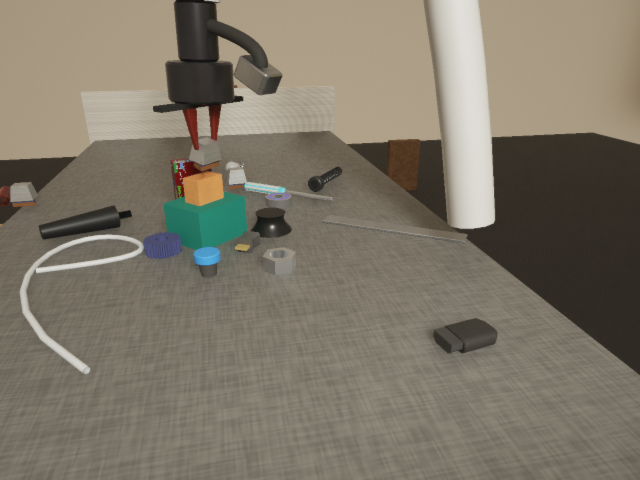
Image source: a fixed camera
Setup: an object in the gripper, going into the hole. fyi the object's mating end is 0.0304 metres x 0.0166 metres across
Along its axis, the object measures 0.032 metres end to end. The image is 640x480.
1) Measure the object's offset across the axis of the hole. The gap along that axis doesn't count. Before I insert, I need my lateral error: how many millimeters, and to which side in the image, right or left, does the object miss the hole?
4.3 mm, right
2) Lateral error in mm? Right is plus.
4.3 mm
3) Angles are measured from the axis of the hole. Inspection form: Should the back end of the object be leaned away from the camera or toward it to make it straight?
The back end should be leaned 8.1° away from the camera.
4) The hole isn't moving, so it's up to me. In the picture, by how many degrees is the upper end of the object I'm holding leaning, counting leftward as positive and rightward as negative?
-6.6°
